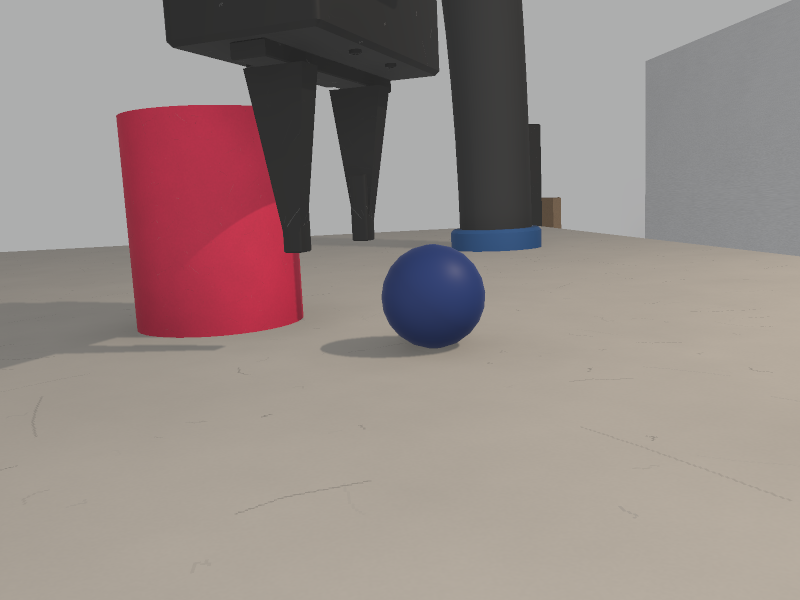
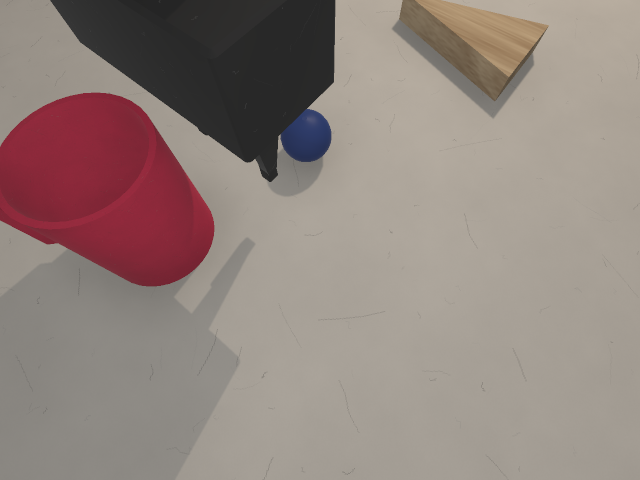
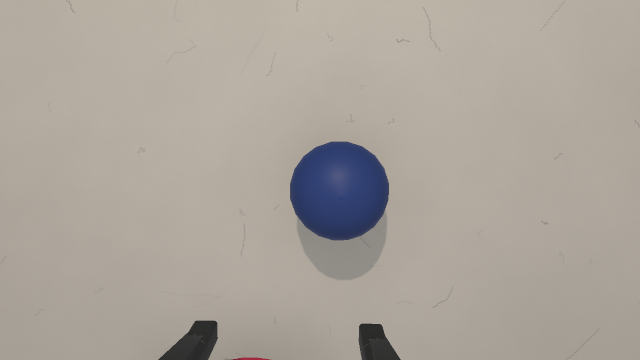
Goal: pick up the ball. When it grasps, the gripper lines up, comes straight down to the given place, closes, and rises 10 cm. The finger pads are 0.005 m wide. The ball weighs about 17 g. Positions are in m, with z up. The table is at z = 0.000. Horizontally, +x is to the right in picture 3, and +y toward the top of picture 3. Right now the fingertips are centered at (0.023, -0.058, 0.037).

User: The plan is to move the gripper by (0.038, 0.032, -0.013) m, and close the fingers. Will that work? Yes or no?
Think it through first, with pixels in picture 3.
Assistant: Open fingertips: (324, 234) and (457, 236)
Their height above the table: 0.024 m
Way in: a finger hits the ball at (322, 230).
Answer: No
